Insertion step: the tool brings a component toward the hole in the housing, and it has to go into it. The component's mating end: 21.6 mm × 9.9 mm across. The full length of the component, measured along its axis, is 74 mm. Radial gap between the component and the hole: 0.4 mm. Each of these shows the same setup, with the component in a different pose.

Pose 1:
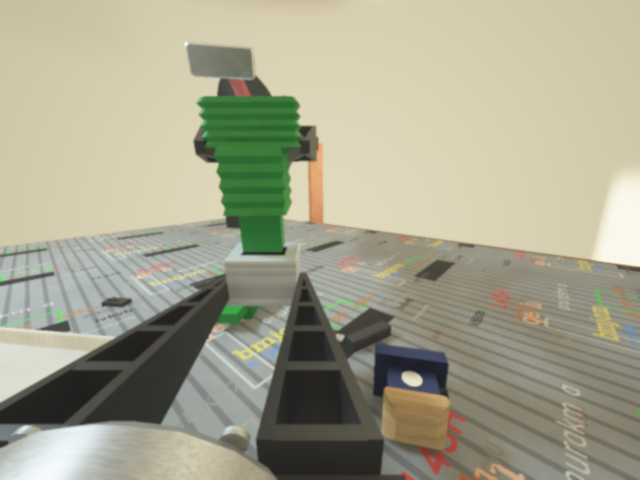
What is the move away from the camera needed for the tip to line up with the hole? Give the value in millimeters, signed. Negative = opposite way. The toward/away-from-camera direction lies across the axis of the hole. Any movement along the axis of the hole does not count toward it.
0.1
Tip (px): (264, 248)
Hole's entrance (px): (264, 250)
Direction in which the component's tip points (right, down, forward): [0.01, 0.93, 0.37]

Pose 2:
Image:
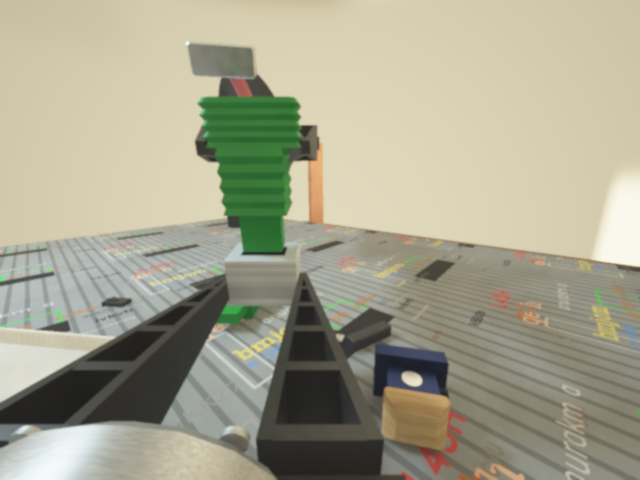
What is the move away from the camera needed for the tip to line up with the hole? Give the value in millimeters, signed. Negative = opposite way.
-0.1
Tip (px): (264, 248)
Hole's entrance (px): (264, 250)
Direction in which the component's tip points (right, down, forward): [0.00, 0.93, 0.37]

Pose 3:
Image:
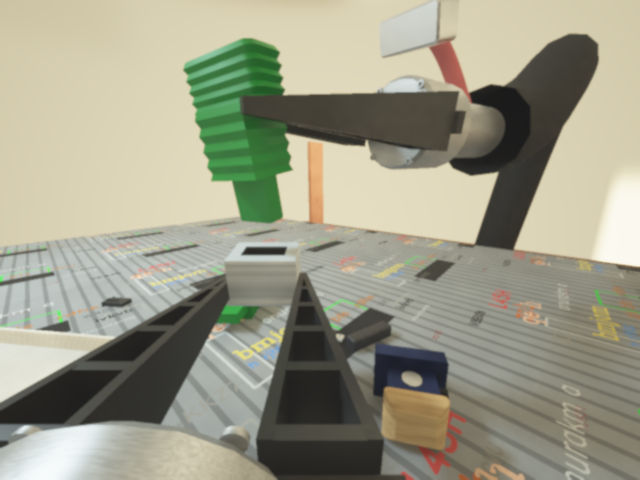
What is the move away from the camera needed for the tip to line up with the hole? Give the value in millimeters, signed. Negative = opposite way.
-0.1
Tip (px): (262, 219)
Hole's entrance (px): (264, 250)
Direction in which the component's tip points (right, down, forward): [0.11, 0.92, 0.37]

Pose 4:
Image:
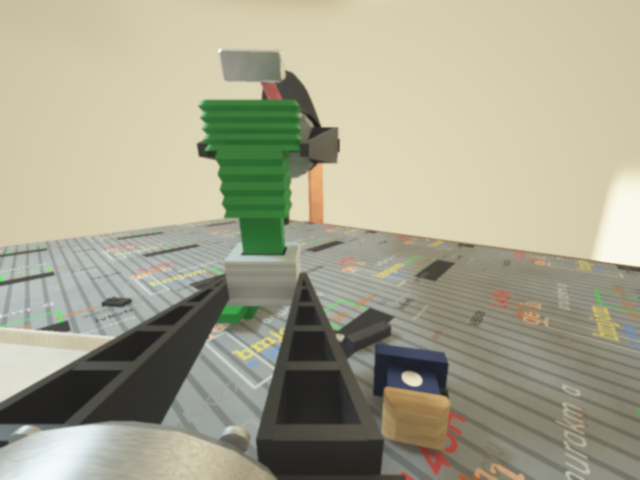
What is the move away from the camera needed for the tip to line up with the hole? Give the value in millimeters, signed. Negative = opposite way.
0.0
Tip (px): (264, 250)
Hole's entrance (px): (264, 250)
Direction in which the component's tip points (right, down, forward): [0.00, 0.93, 0.37]

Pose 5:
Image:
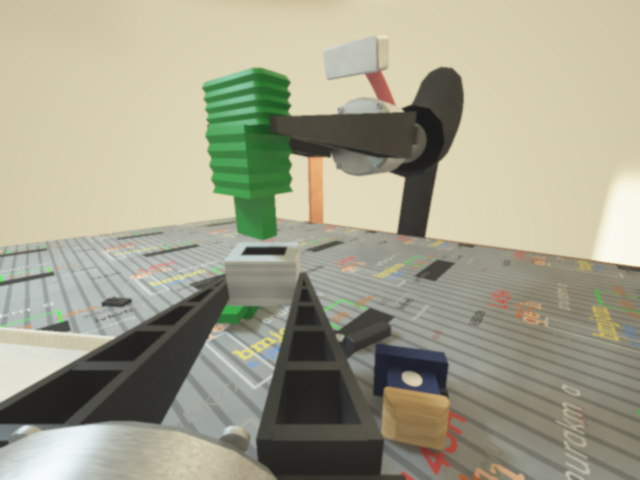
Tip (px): (257, 234)
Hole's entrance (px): (264, 250)
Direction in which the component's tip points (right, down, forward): [0.00, 0.95, 0.32]

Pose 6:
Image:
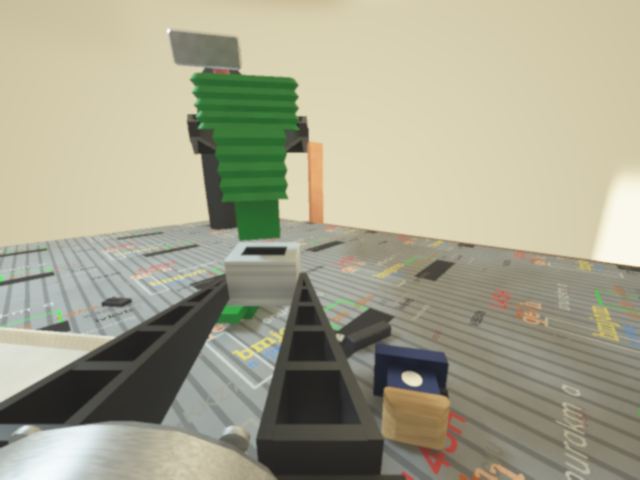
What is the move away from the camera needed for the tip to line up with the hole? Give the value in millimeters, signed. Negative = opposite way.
0.5
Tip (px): (260, 236)
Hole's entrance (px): (264, 250)
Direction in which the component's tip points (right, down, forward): [-0.01, 0.93, 0.37]

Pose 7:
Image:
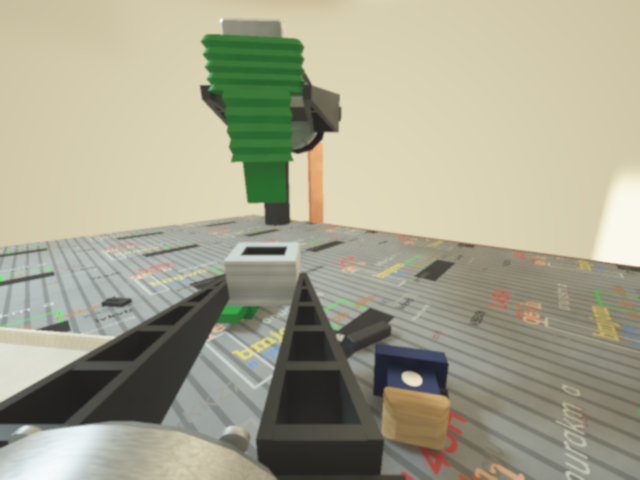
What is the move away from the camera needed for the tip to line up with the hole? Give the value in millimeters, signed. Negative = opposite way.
-12.3
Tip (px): (267, 200)
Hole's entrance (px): (264, 250)
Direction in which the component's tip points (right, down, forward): [0.00, 0.91, 0.40]

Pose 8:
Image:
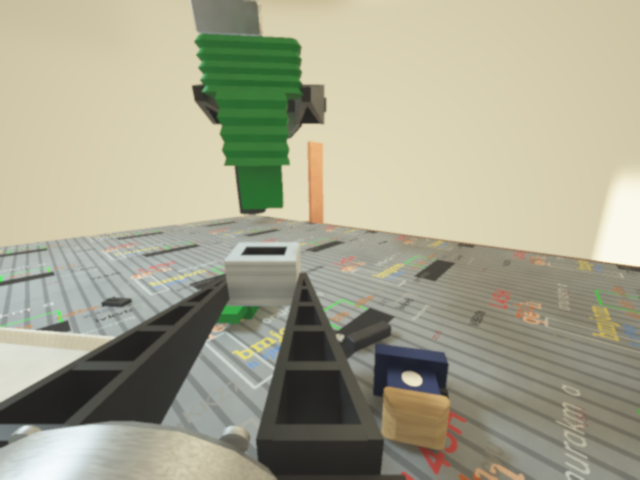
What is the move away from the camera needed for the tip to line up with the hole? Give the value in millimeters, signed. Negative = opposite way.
-5.6
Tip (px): (263, 206)
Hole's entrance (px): (264, 250)
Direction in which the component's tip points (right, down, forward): [0.00, 0.93, 0.38]
